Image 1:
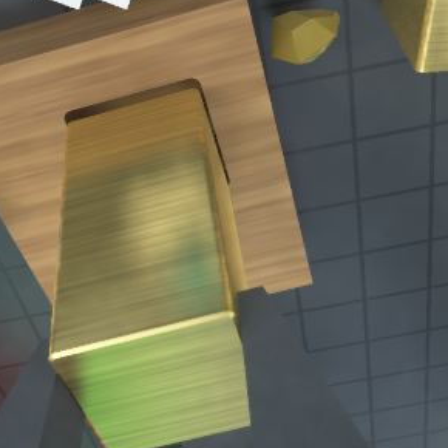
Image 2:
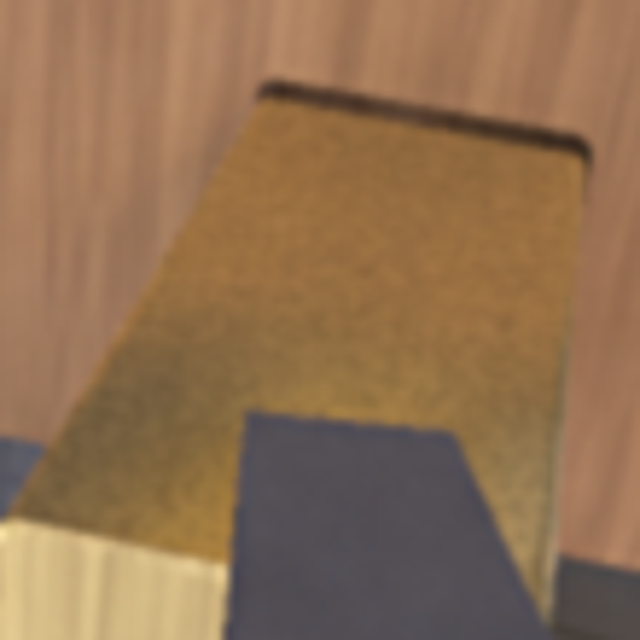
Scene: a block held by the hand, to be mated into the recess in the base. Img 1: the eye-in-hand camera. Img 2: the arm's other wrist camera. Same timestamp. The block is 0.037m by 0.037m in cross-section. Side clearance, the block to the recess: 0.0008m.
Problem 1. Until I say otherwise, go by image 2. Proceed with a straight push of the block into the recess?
Yes. It's lined up and straight, so push it straight in.

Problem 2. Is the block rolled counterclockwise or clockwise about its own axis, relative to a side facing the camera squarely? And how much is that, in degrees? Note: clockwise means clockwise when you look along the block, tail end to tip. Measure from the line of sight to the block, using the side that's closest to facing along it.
7° counterclockwise
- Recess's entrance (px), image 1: [150, 151]
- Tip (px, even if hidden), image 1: [151, 158]
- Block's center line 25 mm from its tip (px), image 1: [155, 214]
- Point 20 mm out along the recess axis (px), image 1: [152, 194]
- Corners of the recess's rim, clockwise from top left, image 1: [61, 113], [198, 75], [231, 186], [109, 217]
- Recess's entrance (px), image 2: [399, 259]
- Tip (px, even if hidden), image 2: [395, 273]
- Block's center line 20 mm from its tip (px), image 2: [369, 357]
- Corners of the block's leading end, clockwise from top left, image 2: [261, 101], [580, 160], [518, 432], [230, 373]
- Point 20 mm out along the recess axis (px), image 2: [374, 339]
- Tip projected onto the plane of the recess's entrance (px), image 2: [398, 261]
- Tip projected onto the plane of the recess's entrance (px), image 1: [151, 151]
